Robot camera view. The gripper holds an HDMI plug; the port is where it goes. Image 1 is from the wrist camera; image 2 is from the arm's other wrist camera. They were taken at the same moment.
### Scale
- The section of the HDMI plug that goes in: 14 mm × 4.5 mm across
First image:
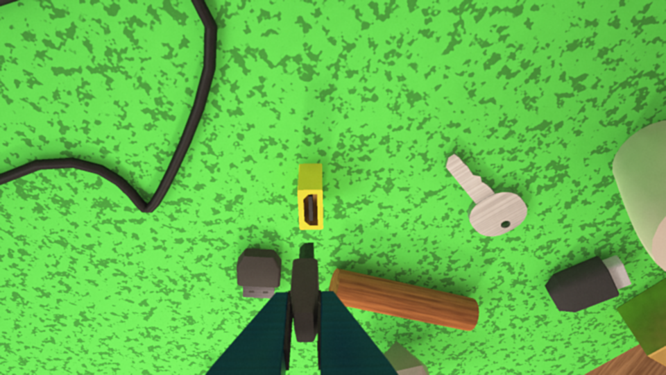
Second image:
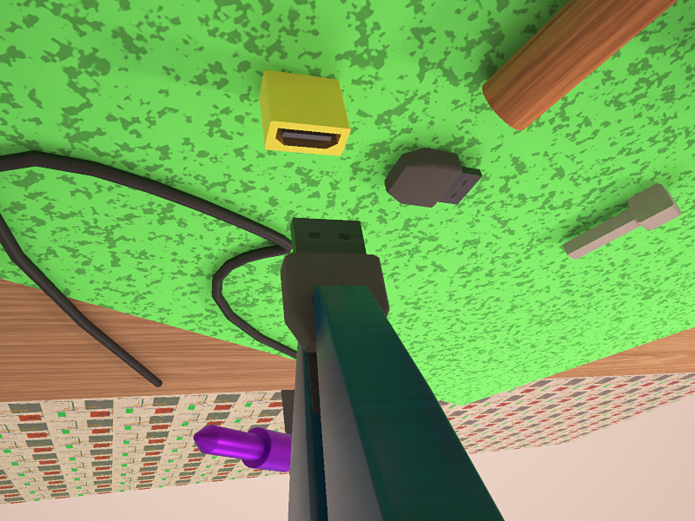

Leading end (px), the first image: (307, 258)
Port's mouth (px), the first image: (310, 210)
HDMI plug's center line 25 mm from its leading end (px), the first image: (304, 323)
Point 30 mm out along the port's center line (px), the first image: (309, 273)
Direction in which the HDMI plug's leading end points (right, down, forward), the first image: [-0.02, -0.58, 0.82]
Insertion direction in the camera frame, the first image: [-0.03, -0.59, 0.81]
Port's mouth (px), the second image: (307, 139)
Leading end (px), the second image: (324, 224)
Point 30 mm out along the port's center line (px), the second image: (326, 250)
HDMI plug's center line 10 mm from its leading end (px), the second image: (330, 267)
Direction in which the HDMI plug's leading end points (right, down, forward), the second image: [-0.14, -0.85, 0.51]
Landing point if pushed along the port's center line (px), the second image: (309, 142)
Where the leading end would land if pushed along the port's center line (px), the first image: (308, 211)

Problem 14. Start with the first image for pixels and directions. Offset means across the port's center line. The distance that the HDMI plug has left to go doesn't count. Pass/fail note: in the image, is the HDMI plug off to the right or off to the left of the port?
Off to the left

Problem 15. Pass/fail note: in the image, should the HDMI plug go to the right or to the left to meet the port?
To the right

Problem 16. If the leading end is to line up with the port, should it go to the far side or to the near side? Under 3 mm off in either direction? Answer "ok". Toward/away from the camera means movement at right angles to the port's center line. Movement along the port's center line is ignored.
ok

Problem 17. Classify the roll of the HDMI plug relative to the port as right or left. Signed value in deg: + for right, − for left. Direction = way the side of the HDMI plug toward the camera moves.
-1
